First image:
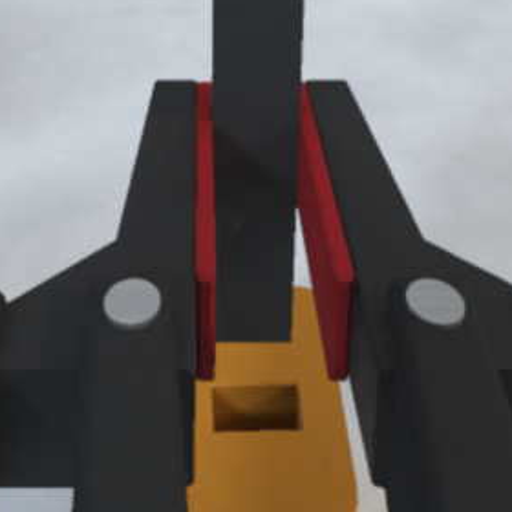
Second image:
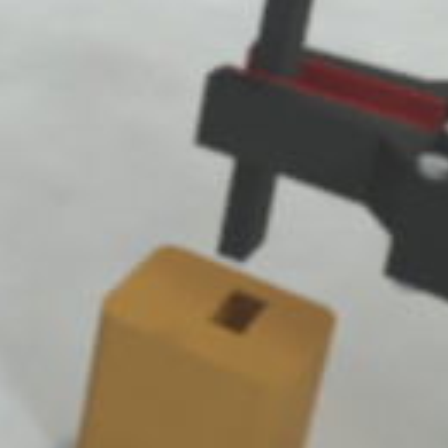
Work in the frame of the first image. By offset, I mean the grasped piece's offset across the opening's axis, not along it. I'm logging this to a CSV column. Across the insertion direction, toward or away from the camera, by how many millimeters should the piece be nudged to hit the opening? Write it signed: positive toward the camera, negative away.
1.8

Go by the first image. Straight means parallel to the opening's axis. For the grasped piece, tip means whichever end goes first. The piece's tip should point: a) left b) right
b

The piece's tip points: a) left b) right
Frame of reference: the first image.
a

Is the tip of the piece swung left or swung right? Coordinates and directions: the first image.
It's swung left.

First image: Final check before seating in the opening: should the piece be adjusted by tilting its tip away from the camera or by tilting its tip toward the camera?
It should be adjusted by tilting its tip 2° away from the camera.

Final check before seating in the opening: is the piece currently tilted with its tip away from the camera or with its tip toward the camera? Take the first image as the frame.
It is tilted with its tip 2° toward the camera.

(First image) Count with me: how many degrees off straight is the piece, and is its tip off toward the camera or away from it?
2 degrees, toward the camera.
